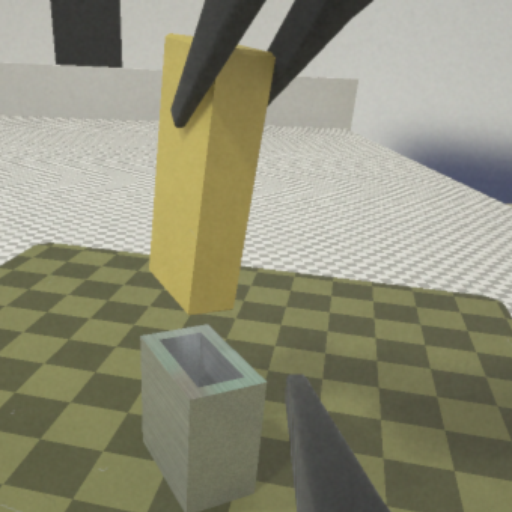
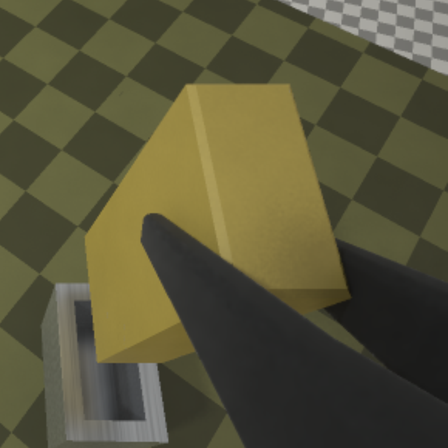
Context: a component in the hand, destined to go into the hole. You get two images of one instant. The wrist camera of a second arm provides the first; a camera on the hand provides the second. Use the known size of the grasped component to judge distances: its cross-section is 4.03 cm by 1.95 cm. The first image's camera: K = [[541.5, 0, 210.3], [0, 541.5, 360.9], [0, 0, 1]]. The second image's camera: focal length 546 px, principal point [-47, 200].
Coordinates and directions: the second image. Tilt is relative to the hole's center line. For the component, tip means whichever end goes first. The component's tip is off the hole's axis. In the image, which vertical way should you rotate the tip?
Down

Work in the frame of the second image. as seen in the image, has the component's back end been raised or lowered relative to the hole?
it's been lowered.

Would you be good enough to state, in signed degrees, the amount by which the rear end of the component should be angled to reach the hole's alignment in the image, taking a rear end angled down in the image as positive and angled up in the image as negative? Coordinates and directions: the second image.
-5°

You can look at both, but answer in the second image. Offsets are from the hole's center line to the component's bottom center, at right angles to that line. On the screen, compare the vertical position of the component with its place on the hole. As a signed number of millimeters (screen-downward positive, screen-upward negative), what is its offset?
-13.5 mm

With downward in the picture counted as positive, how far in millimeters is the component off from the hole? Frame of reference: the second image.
-13.5 mm

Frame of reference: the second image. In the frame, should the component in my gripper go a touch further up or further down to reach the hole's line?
down

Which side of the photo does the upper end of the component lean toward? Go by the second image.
The right.
